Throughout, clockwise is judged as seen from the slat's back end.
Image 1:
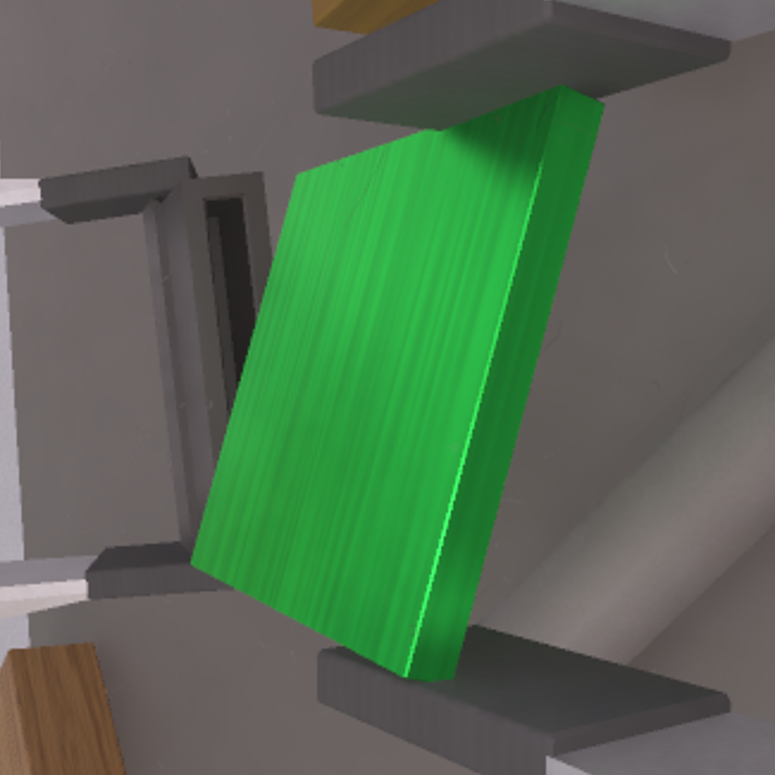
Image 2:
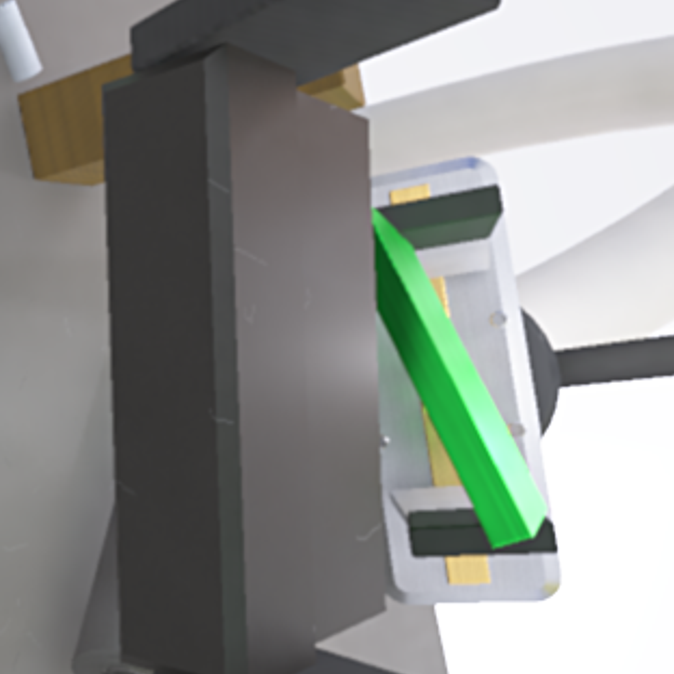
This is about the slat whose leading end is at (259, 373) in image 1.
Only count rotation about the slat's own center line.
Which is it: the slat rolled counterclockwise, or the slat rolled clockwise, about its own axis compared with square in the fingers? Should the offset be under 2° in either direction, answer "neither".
Clockwise
